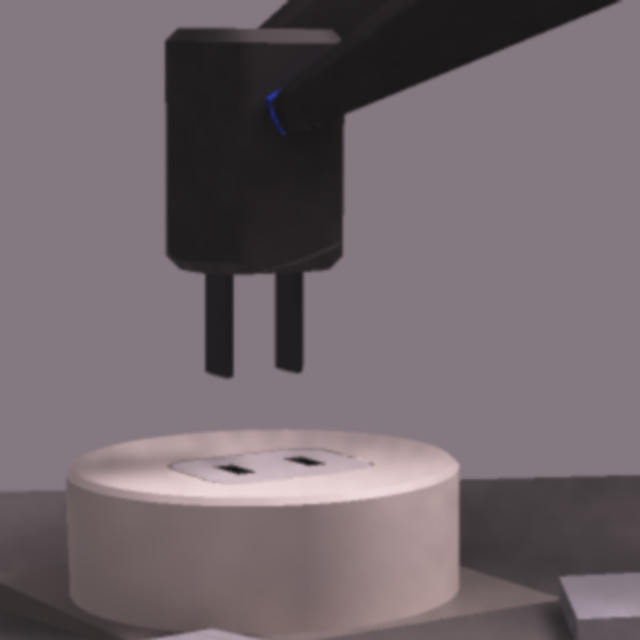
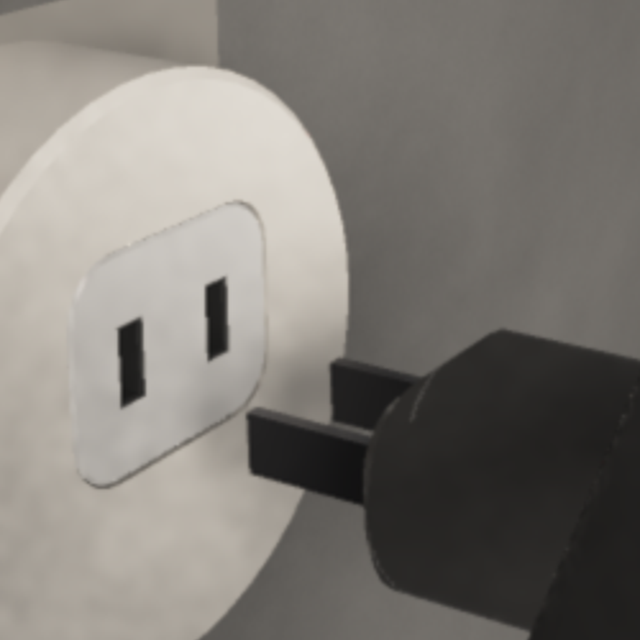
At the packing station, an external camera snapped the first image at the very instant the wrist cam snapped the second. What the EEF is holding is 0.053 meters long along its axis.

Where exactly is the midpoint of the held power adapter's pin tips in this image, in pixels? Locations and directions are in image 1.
(254, 373)
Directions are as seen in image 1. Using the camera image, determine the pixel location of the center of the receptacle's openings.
(270, 465)
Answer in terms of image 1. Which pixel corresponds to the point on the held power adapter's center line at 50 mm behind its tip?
(255, 50)
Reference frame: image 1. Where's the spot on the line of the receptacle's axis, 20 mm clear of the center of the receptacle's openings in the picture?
(267, 339)
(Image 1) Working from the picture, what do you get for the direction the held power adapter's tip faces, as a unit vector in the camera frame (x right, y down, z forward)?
[-0.01, 0.98, 0.22]
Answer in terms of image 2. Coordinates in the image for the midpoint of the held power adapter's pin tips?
(292, 413)
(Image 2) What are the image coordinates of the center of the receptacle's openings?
(175, 339)
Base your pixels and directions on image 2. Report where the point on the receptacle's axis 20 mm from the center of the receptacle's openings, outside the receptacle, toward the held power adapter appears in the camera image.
(344, 381)
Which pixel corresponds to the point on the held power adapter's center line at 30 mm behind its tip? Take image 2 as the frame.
(563, 484)
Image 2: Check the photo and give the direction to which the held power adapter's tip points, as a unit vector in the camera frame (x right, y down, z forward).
[-0.89, -0.14, 0.43]
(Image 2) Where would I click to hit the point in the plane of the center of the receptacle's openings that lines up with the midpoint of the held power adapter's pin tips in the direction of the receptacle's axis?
(176, 383)
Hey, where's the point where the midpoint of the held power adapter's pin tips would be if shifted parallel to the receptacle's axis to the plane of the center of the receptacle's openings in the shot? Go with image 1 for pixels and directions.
(256, 461)
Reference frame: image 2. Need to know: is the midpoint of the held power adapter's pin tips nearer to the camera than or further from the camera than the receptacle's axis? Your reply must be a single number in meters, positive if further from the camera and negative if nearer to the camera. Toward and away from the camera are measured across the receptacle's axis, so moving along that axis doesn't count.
+0.0022
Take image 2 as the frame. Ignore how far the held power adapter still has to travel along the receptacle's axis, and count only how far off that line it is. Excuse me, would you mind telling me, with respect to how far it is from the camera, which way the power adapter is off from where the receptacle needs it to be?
Too far from the camera
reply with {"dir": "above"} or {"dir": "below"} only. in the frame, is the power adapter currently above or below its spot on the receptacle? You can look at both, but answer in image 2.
{"dir": "below"}
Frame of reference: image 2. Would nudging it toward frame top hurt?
No
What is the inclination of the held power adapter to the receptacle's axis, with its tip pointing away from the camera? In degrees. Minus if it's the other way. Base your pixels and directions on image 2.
+1.4
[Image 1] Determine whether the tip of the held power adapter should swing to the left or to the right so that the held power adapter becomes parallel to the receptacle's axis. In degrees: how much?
Right, 1.4°
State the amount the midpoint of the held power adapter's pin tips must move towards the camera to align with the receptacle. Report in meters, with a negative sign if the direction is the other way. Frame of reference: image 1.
+0.0040
